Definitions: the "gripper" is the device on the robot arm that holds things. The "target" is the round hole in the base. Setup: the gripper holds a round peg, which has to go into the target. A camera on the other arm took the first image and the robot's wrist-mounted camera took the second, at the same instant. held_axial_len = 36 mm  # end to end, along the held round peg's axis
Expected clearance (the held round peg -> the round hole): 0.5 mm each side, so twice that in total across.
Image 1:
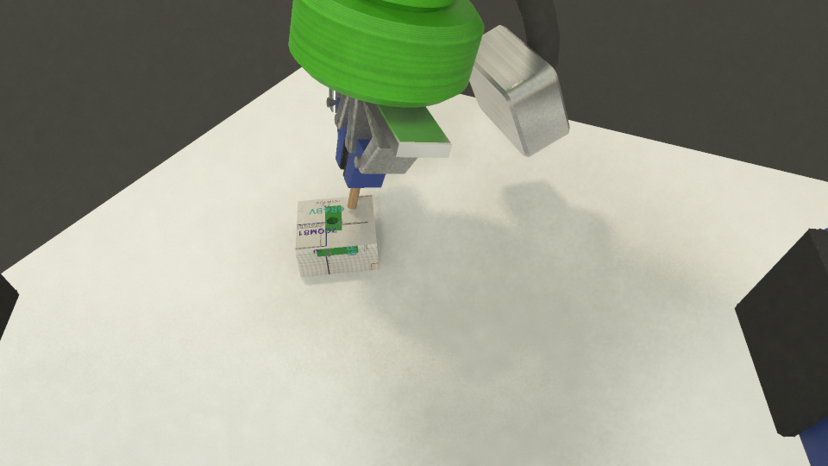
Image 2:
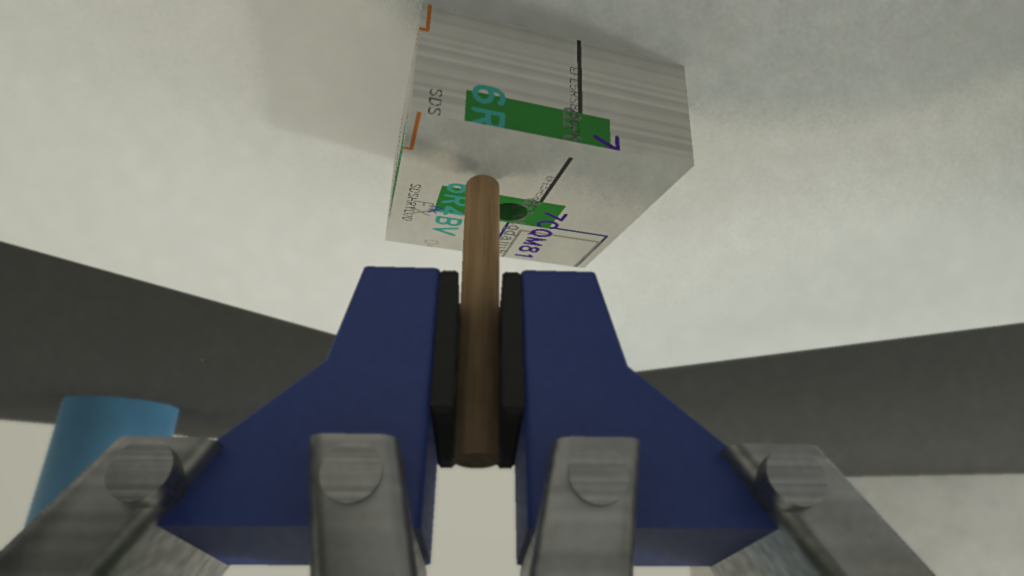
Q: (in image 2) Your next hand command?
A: Swing the round peg's back end 14.7 deg away from the viewer, pivoting on its leading end. Move the round peg 3.9 mm to the right and 10.6 mm away from the viewer. Then guide it straight in.
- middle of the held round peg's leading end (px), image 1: [351, 206]
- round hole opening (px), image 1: [332, 220]
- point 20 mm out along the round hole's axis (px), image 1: [327, 185]
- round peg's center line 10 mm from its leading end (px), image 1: [355, 189]
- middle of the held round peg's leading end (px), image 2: [482, 187]
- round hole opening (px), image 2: [509, 211]
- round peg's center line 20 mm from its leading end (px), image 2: [479, 317]
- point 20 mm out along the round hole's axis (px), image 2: [505, 343]
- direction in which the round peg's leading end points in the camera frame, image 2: [-0.01, -0.81, 0.58]
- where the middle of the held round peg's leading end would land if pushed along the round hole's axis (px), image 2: [483, 172]
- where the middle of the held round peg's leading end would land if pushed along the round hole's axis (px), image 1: [352, 210]

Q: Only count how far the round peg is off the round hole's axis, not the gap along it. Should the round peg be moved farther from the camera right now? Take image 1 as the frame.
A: No
